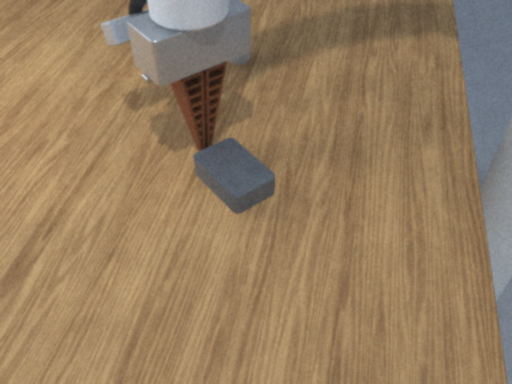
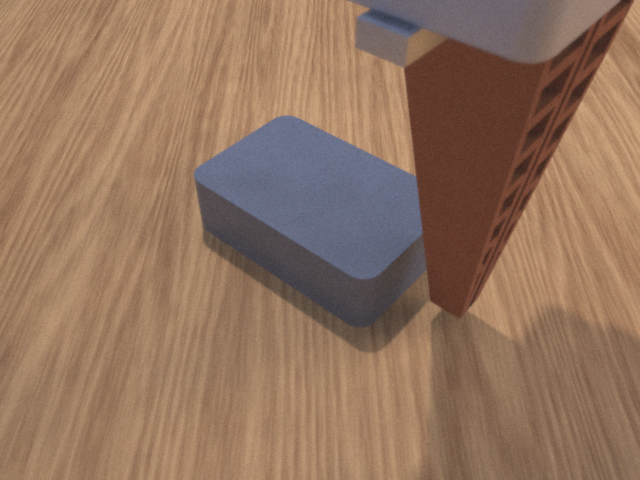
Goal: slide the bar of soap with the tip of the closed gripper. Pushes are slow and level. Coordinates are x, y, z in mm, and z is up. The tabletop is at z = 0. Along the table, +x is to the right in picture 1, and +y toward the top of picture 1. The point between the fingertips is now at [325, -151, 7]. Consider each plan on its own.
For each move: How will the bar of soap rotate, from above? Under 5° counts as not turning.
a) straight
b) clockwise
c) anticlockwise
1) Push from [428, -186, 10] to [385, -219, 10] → b
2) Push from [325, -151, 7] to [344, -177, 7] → a
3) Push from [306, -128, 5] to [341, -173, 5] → a
